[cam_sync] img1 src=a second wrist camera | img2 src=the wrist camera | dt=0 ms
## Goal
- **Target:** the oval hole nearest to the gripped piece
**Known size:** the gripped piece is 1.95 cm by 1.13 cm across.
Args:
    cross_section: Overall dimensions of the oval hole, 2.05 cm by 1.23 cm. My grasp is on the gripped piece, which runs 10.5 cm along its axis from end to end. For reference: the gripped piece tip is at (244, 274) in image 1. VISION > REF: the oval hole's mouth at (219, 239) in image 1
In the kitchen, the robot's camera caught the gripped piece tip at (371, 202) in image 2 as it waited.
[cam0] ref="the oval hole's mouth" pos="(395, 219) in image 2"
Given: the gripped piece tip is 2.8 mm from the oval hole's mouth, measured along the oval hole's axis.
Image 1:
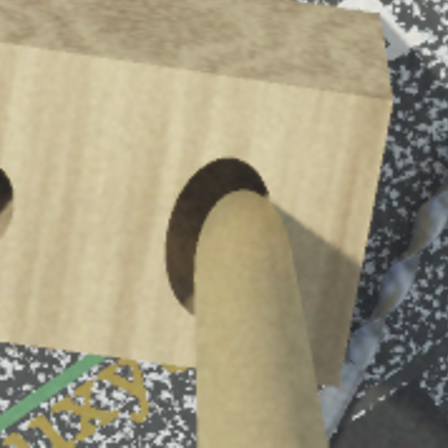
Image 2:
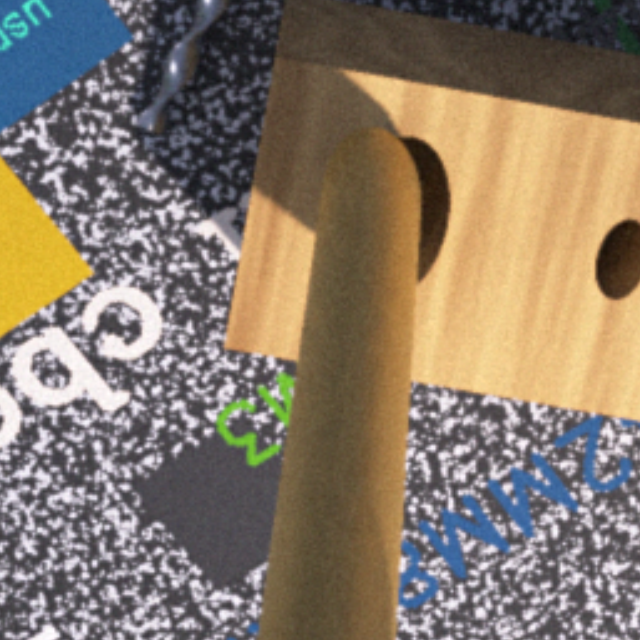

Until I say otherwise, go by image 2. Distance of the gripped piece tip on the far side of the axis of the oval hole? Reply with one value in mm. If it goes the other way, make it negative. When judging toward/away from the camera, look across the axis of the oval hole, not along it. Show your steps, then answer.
Image 2: tip at (371, 202), oval hole at (395, 219)
Image 1: tip at (244, 274), oval hole at (219, 239)
Let g be the gap along the axis, d the offset away from image 2's camera, and s the offset to the right in image 2
s ≈ -2.8 mm
In image 2 it looks -2.0 mm out along the axis: 0.36 g + 0.93 d + 0.02 s = -2.0
In image 1 it looks 3.8 mm out along the axis: 0.43 g - 0.9 d + 0.09 s = 3.8
Solving: g = 2.8 mm, d = -3.2 mm
Final answer: -3.2
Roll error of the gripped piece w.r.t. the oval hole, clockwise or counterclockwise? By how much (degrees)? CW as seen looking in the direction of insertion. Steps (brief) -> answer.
Across its tip, its midline runs from (321, 201) to (420, 204)
Matched to the oval hole, that would run from (322, 193) to (419, 211)
So it's rolled about 10° counterclockwise
Final answer: Counterclockwise, 10°
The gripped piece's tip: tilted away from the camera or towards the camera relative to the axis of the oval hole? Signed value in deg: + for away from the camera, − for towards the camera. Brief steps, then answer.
If it were straight, the gripped piece would be seen about 20° from end-on
It's seen about 31° from end-on
Its back end leans 31 - 20 = 11° away from the camera, so its tip points towards the camera
Final answer: -11
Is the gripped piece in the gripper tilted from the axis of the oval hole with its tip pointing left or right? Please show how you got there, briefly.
Tip at (371, 202)
50 mm back along its center line: (343, 480)
If it were straight, that would be at (370, 398)
The difference has a component of 29.1 px left
At about 11.02 px/mm, that's 29.1 / 11.02 = 2.6 mm
Its back end leans asin(2.6 / 50) = 3° that way, so its tip points right
Final answer: Right
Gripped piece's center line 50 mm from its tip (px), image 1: (260, 431)
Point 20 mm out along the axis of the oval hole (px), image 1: (214, 322)
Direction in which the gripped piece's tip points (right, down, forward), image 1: [-0.10, -0.04, 0.99]
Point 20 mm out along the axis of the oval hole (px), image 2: (397, 286)
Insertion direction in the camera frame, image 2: [0.02, -0.37, 0.93]
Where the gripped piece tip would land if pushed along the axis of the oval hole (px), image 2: (371, 194)
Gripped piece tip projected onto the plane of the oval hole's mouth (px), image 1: (244, 263)
